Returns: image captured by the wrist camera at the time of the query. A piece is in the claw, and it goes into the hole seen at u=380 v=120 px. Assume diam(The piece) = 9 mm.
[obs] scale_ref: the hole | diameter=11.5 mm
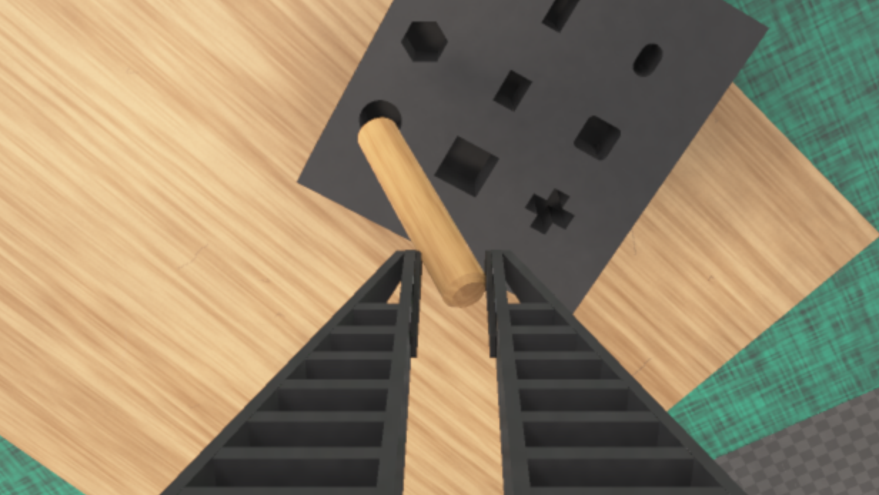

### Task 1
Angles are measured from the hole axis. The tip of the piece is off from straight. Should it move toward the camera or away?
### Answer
away
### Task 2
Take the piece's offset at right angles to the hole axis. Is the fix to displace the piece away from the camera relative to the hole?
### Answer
Yes
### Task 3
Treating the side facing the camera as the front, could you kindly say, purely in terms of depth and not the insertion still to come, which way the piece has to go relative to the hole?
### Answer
Toward the back
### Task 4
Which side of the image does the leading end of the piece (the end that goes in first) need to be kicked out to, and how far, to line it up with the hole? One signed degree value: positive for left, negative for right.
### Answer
-30°
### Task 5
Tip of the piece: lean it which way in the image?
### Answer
Right
